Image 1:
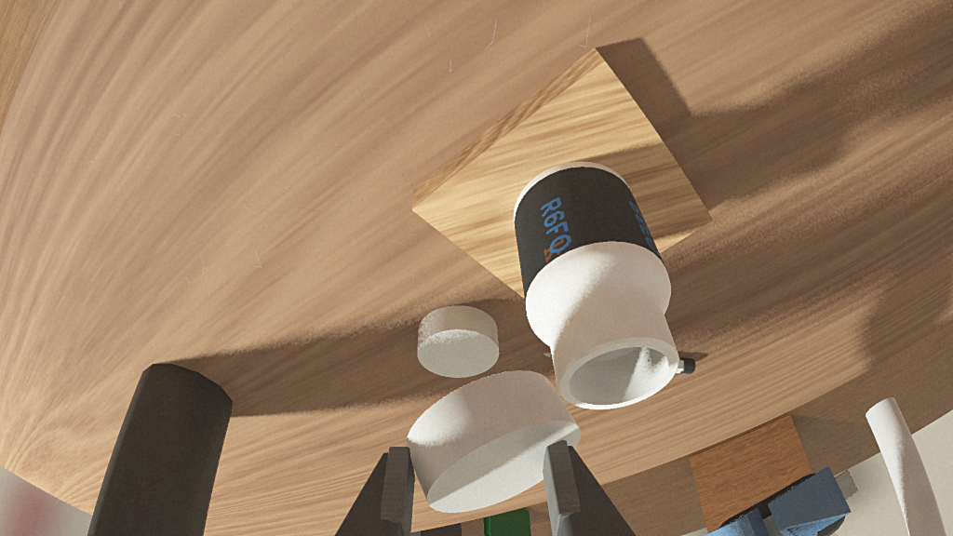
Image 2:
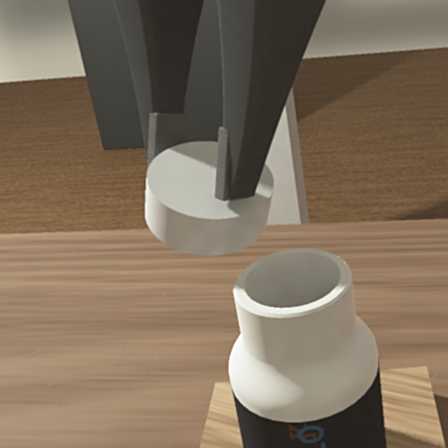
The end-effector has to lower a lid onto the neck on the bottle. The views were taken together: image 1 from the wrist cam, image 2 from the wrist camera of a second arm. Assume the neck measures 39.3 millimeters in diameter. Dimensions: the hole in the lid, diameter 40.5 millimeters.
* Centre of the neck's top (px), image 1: (619, 378)
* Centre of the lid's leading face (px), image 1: (481, 422)
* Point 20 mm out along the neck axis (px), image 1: (633, 435)
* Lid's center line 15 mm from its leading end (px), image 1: (503, 465)
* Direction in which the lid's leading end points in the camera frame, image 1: [-0.39, -0.62, 0.68]
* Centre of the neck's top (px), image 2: (292, 278)
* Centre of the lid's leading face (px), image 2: (207, 212)
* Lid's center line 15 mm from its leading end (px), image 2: (211, 181)
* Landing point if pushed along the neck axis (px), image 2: (213, 242)
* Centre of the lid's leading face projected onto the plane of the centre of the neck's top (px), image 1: (479, 385)
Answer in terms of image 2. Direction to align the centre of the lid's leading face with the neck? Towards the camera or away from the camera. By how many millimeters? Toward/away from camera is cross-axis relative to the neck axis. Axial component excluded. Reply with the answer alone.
Towards, 35.0 mm
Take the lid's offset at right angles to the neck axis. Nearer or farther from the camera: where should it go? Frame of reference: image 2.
nearer
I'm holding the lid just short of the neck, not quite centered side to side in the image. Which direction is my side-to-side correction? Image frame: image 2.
Rightward.
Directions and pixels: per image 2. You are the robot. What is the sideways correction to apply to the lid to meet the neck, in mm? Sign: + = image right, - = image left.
+25.3 mm
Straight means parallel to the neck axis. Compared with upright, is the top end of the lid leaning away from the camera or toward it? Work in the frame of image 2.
toward
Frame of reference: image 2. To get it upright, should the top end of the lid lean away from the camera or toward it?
away
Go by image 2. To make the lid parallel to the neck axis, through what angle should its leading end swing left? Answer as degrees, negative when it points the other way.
-14
